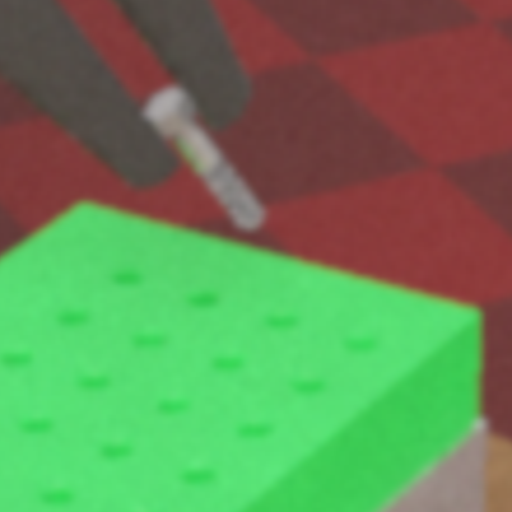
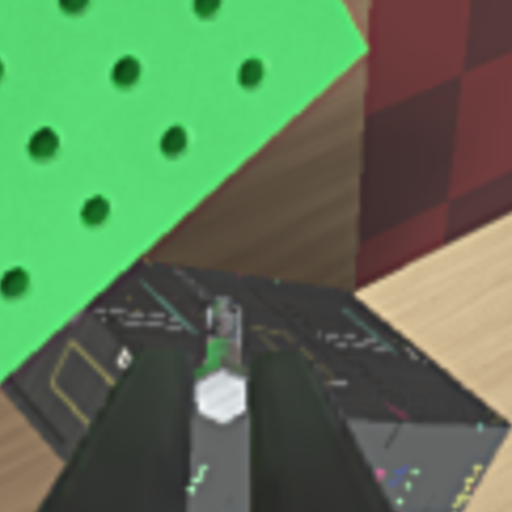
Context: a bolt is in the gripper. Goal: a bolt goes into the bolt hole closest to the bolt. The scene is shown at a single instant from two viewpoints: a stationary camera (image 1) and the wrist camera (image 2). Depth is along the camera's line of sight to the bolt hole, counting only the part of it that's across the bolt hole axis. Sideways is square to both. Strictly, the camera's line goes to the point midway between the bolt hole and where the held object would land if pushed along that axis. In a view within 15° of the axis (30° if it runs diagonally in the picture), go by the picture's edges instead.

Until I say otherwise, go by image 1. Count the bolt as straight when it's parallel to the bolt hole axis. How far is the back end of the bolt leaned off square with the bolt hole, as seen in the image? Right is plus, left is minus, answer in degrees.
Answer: -32°
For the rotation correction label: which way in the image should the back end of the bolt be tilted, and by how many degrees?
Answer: Right, 32°
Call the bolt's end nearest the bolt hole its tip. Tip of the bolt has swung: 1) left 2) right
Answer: 2
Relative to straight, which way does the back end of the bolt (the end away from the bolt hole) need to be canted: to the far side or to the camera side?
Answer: Far side
